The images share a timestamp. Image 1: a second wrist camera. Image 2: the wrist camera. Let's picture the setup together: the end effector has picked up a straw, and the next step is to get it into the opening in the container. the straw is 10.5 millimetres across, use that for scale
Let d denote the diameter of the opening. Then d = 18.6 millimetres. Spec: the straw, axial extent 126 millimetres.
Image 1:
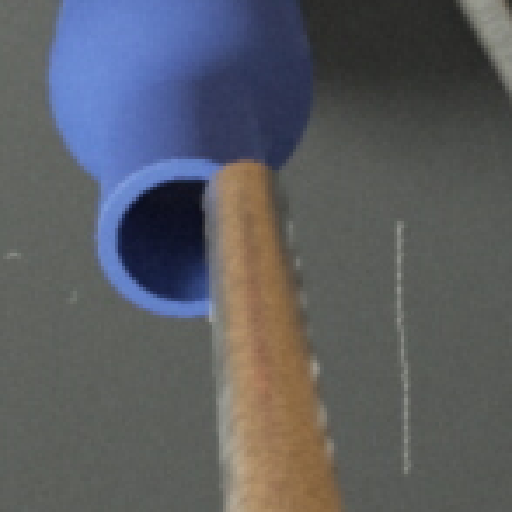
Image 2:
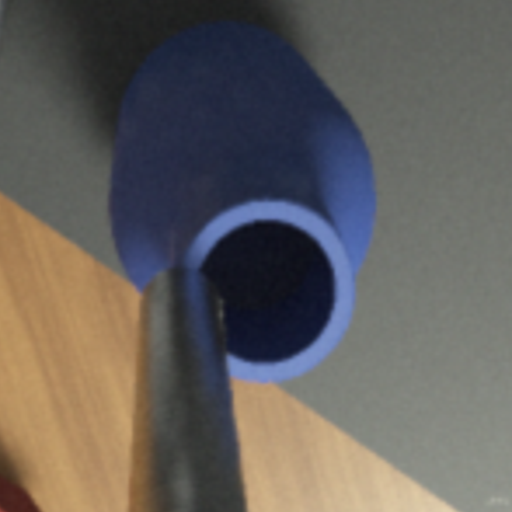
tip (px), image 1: (245, 198)
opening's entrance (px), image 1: (187, 241)
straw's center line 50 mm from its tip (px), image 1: (270, 406)
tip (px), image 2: (180, 309)
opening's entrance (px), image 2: (265, 293)
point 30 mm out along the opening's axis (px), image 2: (282, 355)
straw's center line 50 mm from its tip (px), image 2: (184, 432)
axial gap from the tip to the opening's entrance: 5.4 mm
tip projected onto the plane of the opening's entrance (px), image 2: (179, 298)
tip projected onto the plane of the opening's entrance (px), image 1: (243, 181)
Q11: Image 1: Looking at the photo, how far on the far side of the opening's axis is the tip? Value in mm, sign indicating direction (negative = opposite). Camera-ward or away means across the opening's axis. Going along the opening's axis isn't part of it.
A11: -8.2
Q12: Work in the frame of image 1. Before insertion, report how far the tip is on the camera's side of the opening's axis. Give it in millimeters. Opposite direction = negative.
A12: 8.2
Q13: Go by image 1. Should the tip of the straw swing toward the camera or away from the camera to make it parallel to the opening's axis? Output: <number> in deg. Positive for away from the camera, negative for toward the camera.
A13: 0
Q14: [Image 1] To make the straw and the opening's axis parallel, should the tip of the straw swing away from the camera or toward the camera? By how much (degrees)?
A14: 0°
